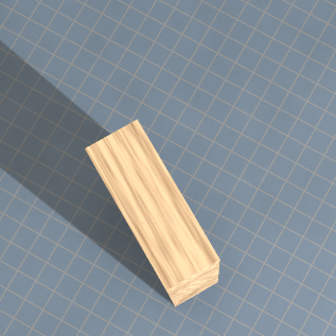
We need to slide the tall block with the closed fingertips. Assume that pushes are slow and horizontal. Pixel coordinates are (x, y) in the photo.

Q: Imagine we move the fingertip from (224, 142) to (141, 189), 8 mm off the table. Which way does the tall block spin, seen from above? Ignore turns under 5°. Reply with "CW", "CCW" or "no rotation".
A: CCW
